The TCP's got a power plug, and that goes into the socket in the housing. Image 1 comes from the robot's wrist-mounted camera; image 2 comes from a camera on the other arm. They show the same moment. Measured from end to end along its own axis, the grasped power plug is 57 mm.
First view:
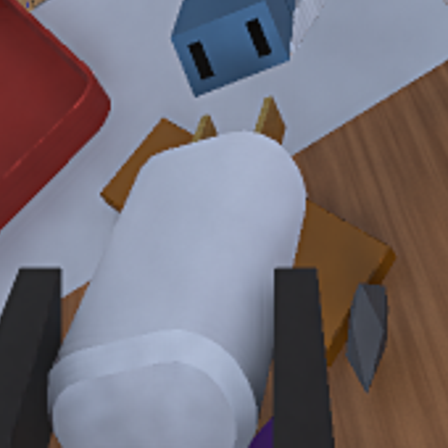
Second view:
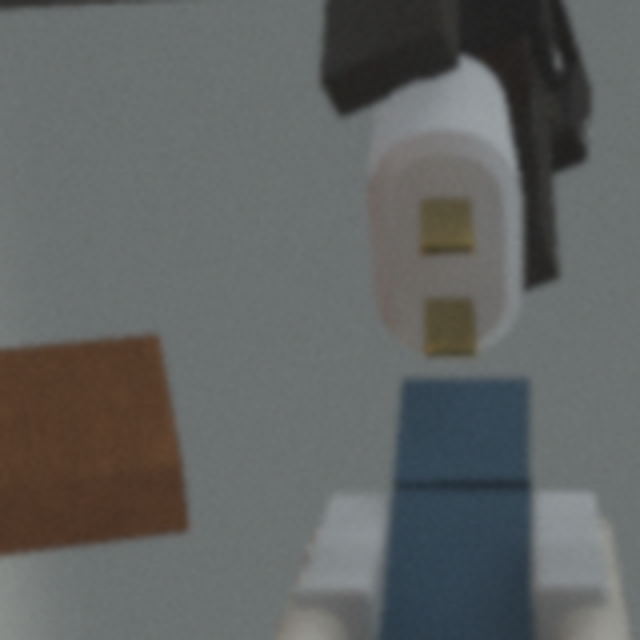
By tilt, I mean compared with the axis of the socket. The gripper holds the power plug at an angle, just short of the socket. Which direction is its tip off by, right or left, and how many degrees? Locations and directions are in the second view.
Right, 2 degrees

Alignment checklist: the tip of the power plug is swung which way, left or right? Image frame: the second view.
right

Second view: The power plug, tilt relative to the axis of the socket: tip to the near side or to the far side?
Near side

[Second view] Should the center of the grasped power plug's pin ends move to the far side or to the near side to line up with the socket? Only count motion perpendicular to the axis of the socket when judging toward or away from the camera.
Far side

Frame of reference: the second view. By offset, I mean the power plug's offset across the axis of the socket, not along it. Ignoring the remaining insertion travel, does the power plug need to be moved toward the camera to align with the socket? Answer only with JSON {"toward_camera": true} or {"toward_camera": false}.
{"toward_camera": false}

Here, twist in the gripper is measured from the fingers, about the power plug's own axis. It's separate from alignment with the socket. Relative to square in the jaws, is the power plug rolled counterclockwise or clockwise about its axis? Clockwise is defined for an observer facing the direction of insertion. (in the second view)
Counterclockwise
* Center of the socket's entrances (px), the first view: (229, 49)
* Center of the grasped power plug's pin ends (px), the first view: (244, 120)
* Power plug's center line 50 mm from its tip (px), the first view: (159, 374)
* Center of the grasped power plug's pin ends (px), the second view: (449, 302)
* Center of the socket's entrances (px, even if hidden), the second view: (469, 460)
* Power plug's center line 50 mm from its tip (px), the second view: (442, 167)
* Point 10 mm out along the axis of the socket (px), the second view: (470, 404)
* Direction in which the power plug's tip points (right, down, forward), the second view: [0.08, 0.57, -0.82]
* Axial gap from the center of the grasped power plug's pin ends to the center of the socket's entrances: 24 mm
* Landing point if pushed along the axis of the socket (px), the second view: (442, 425)
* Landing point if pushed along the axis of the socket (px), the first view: (255, 53)

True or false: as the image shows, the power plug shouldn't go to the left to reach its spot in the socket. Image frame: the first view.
False

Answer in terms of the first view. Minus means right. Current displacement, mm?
-5 mm
